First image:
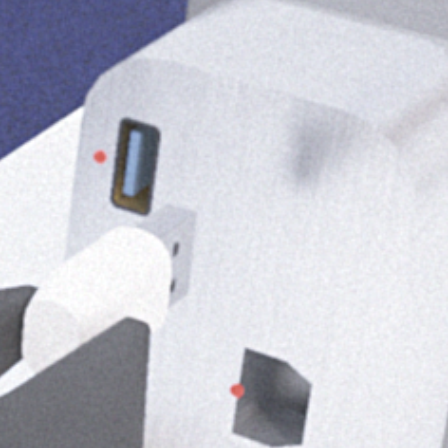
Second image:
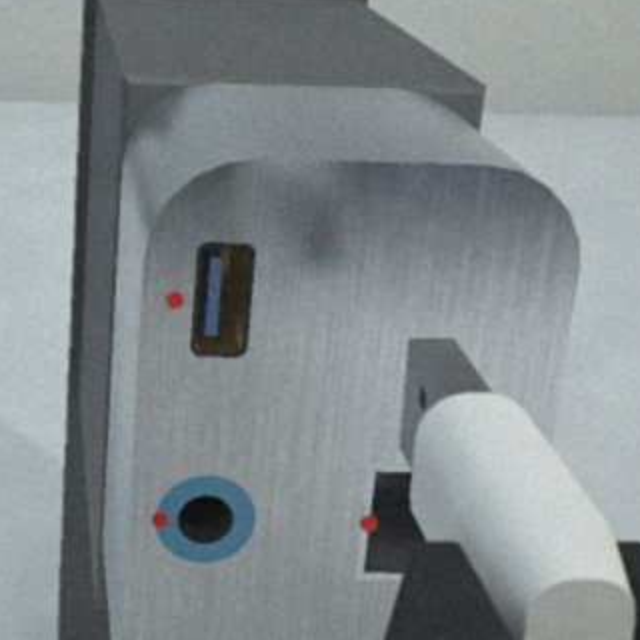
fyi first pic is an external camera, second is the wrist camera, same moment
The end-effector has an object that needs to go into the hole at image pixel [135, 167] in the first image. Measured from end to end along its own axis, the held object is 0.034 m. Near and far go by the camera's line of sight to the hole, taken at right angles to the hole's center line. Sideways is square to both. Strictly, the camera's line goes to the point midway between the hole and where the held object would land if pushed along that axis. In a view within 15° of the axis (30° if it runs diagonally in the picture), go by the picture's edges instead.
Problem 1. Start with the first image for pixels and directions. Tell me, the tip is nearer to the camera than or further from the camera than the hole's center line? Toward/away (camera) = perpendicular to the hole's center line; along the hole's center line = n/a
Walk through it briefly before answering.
The first image: tip at (178, 248), hole at (135, 167)
The second image: tip at (426, 393), hole at (222, 300)
Let g be the gap along the axis, d the offset away from the first image's camera, and s the offset downward in the first image
s ≈ 12.3 mm
In the first image it looks 1.6 mm out along the axis: 0.54 g + 0.84 d - 0.03 s = 1.6
In the second image it looks 15.4 mm across the axis (right is positive): -0.89 d + 0.45 s = 15.4
Solving: g = 20.9 mm, d = -11.1 mm
Answer: Nearer
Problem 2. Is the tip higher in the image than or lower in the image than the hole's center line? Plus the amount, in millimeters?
Lower, 12.3 mm
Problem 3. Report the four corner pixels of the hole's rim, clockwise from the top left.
(123, 120), (157, 130), (146, 213), (113, 202)
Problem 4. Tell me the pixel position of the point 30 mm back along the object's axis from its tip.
(67, 328)
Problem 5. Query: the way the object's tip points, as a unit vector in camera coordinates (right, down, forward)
[0.58, -0.28, 0.76]
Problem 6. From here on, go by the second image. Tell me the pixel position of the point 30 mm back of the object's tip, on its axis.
(552, 604)
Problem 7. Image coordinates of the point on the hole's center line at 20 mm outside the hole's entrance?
(254, 389)
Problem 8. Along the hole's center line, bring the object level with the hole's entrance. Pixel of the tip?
(367, 301)
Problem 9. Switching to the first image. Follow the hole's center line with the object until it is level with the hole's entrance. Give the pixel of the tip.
(243, 198)
